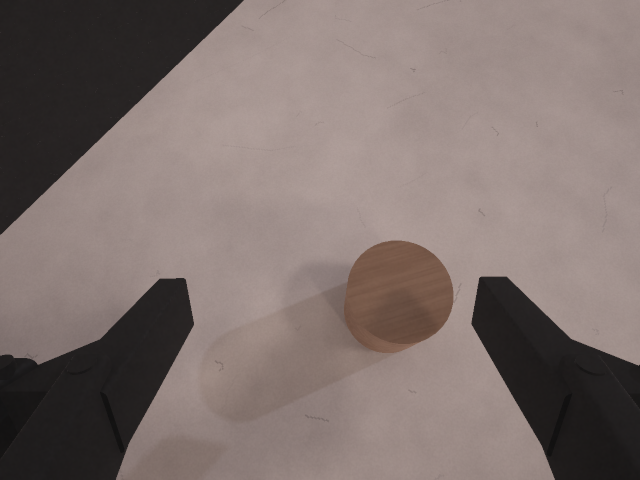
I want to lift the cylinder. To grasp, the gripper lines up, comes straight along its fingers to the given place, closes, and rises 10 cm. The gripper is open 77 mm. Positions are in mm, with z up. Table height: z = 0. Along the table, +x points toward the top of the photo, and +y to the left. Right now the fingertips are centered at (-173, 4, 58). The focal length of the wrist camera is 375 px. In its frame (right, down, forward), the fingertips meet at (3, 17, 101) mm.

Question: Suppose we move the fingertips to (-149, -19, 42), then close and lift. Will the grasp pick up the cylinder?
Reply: No.

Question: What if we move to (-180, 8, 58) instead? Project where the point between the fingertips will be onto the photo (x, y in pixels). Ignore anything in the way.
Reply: (313, 330)

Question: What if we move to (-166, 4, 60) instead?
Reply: (330, 274)
